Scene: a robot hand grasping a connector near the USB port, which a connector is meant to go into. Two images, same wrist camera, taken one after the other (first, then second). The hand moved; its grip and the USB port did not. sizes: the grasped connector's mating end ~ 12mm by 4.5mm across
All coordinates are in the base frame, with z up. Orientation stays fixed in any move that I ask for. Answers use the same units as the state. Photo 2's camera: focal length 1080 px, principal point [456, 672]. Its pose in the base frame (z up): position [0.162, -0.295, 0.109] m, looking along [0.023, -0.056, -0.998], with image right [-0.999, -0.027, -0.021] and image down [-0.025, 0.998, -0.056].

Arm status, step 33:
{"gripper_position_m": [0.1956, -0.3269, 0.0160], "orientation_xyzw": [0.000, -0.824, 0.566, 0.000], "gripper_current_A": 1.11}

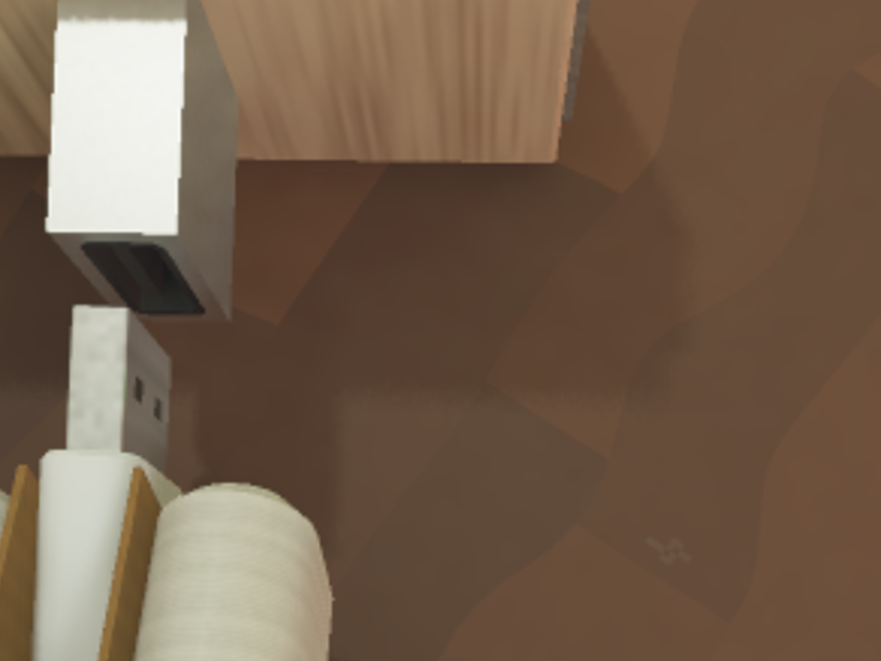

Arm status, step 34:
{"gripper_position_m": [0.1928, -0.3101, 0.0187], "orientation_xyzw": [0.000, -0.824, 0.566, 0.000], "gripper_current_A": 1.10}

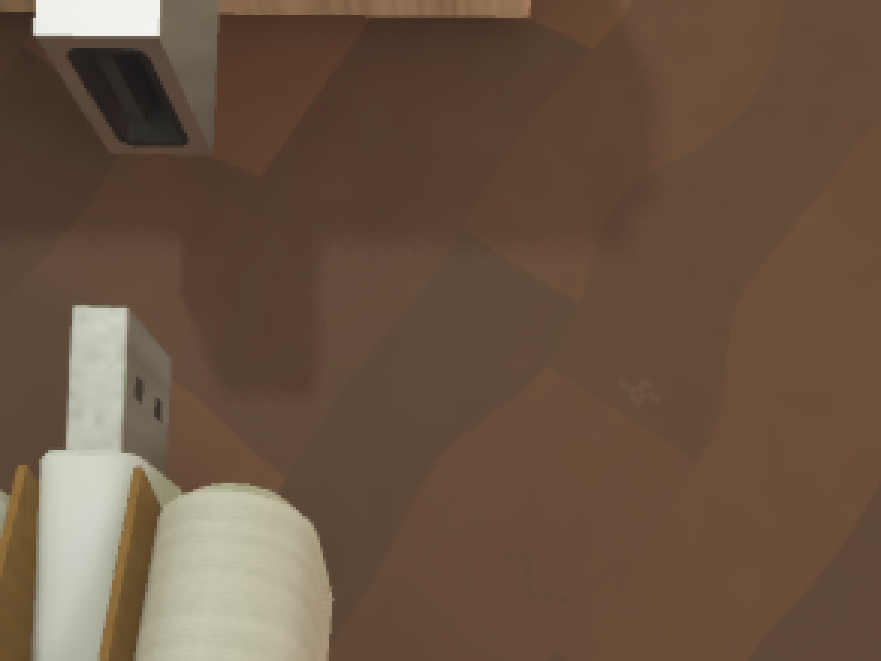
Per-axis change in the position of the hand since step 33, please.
[-0.0028, 0.0168, 0.0027]
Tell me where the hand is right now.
[0.1928, -0.3101, 0.0187]
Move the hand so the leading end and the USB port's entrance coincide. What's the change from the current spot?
[0.0003, -0.0201, -0.0001]
